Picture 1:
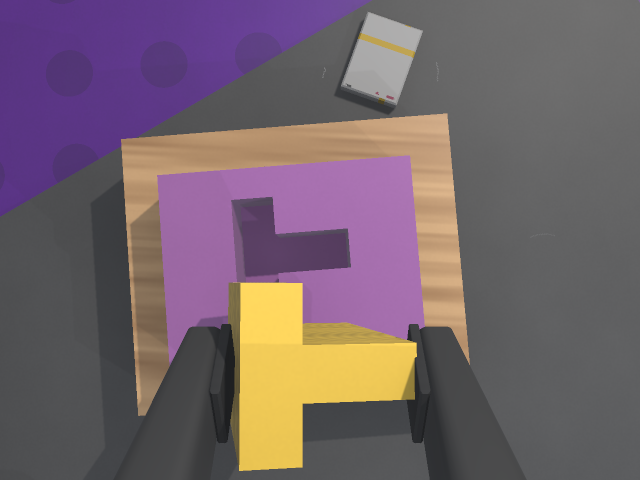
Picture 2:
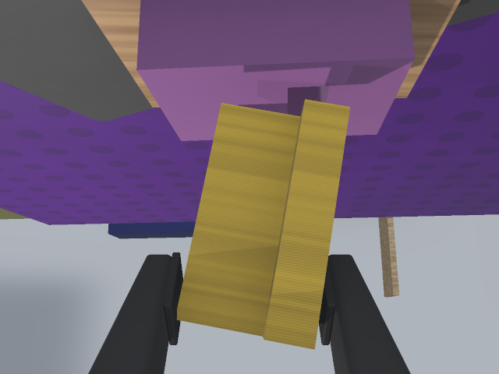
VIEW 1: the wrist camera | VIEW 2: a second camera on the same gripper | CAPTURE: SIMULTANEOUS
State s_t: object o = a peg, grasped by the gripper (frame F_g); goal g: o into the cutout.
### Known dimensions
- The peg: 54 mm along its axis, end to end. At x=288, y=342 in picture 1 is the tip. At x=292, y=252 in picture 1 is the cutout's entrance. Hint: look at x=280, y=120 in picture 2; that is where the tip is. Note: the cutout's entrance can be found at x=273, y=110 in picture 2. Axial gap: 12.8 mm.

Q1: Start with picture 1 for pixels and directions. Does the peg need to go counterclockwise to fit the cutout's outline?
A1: Yes
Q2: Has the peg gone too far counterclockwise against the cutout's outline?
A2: No
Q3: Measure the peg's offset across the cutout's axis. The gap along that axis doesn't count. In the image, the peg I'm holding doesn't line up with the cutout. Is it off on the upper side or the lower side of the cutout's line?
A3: lower
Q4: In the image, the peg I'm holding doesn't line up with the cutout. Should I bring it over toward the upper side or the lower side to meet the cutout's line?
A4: upper
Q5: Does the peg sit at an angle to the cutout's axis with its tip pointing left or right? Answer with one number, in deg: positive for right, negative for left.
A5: -11
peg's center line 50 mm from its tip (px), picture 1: x=326, y=370
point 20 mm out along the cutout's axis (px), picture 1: x=288, y=249
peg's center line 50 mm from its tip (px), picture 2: x=244, y=314
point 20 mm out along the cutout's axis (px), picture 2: x=275, y=171
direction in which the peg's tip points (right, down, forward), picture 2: [0.18, -0.96, 0.23]
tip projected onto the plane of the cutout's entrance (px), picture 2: x=278, y=75
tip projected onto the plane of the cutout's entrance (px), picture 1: x=291, y=337
